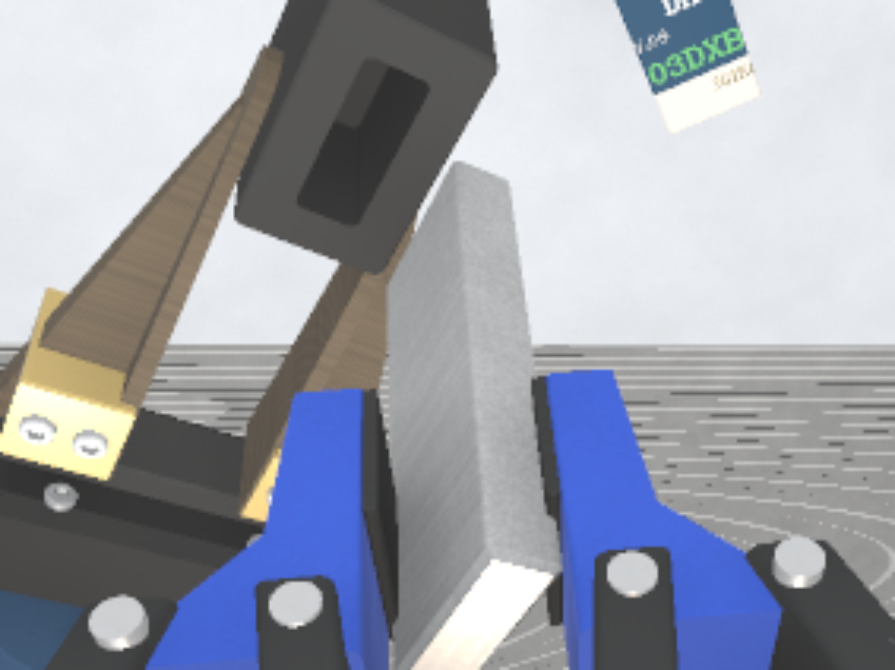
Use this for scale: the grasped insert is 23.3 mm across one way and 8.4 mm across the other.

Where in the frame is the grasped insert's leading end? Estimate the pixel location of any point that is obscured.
(446, 233)
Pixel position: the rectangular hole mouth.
(360, 146)
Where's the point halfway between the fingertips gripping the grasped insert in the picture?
(462, 455)
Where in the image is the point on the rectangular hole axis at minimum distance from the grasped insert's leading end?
(360, 147)
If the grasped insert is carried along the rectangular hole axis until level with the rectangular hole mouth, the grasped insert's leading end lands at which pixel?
(446, 233)
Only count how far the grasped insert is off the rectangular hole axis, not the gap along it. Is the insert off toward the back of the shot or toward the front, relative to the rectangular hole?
Toward the back
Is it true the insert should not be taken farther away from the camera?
Yes
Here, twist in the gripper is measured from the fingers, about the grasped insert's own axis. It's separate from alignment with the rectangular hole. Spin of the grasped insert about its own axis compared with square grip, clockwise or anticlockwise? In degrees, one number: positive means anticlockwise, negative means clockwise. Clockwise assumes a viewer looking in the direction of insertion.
-29.3
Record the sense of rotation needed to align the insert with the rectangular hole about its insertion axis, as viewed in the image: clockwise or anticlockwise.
clockwise
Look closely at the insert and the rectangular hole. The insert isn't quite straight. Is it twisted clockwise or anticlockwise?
anticlockwise
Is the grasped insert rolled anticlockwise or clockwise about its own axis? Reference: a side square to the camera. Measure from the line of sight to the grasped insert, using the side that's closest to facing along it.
clockwise
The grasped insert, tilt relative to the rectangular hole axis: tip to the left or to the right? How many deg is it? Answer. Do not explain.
0.0°
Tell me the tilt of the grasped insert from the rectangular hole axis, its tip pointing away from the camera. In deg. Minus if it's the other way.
0.0
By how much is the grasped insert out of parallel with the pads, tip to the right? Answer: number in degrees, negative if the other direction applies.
-0.4
